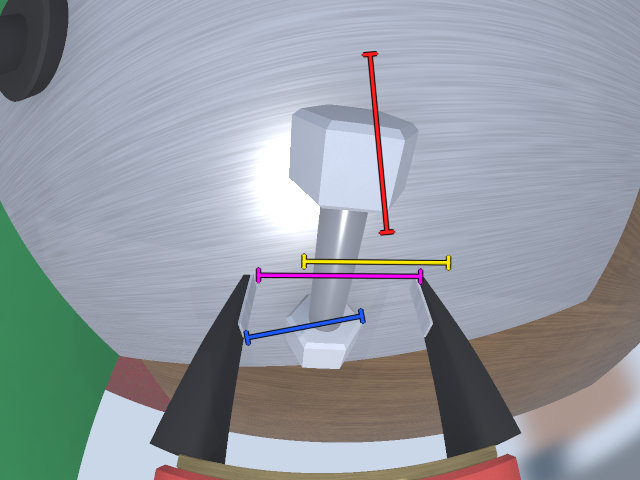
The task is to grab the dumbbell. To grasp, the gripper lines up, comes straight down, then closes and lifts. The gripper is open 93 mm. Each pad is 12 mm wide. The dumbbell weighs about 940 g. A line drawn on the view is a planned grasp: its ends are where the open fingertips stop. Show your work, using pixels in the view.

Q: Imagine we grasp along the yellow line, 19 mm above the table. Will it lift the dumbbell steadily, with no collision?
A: Open fingertips: [304, 261] and [448, 262]
Way in: clear.
The fingers overlap it by 17 mm from their tips.
Width at the pads: 24 mm
Once gripped, the pads press on it head-on.
Weight: about 940 g
Center of mass: [334, 266], 1 mm horizontally from the middle of where it's gripped
The pads can hold that.
Answer: Yes
